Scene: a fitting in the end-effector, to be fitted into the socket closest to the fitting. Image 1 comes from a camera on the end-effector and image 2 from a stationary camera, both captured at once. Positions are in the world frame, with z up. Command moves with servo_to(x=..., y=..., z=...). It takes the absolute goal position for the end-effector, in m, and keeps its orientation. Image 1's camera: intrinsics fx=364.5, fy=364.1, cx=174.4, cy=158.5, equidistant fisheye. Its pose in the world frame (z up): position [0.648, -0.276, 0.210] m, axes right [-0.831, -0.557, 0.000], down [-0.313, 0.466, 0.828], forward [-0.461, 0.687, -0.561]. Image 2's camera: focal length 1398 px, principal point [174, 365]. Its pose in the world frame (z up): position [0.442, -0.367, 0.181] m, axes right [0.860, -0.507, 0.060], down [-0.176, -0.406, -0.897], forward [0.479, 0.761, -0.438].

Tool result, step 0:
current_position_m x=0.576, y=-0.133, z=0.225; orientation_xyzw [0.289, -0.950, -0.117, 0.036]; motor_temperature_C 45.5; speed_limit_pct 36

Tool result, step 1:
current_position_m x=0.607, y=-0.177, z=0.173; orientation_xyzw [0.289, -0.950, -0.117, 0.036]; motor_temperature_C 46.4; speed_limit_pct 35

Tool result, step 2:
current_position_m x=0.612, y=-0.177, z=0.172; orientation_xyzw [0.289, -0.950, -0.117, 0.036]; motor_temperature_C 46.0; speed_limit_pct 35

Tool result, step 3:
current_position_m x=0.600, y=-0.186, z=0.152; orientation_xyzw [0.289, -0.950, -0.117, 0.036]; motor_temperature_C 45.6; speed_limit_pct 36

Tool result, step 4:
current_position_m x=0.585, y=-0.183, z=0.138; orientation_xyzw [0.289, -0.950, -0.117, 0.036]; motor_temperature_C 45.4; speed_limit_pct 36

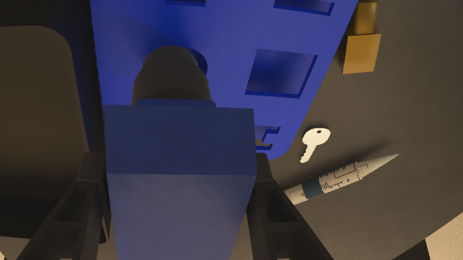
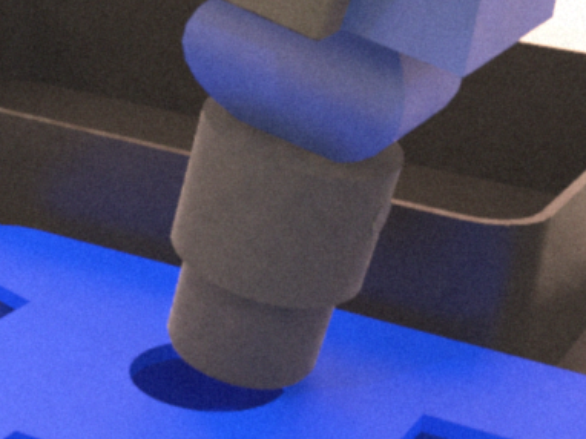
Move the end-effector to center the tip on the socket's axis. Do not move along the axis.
servo_to(x=0.579, y=-0.182, z=0.138)
